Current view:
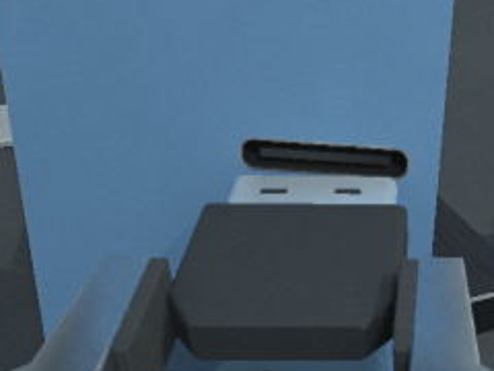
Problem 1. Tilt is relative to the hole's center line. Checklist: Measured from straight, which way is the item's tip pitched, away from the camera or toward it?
The tip is pitched 2° toward the camera.

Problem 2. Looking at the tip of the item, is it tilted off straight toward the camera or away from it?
Toward

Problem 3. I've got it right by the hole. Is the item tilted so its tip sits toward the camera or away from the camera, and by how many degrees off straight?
Tip toward the camera, 2°

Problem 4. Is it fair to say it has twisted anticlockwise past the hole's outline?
Yes

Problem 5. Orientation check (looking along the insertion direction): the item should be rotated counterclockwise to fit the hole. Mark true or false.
False

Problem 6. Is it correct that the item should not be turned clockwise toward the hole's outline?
No

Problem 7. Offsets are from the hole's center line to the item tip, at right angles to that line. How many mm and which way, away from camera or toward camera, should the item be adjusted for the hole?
4 mm toward the camera.
